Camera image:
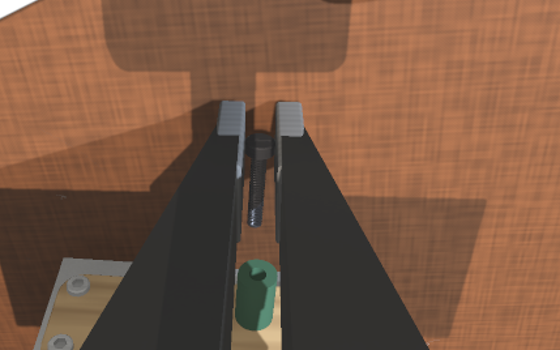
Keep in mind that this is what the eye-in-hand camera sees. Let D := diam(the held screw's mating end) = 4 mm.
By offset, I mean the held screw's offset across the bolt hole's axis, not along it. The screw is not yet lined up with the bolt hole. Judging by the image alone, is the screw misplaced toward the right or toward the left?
Toward the left
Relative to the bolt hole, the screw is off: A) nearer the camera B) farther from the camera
B
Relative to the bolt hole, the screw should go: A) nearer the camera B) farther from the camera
A
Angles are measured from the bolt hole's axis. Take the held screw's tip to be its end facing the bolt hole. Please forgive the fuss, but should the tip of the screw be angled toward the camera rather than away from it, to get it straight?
No
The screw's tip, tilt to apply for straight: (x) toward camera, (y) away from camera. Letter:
y
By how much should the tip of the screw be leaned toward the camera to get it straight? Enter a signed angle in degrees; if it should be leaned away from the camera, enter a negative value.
-6°
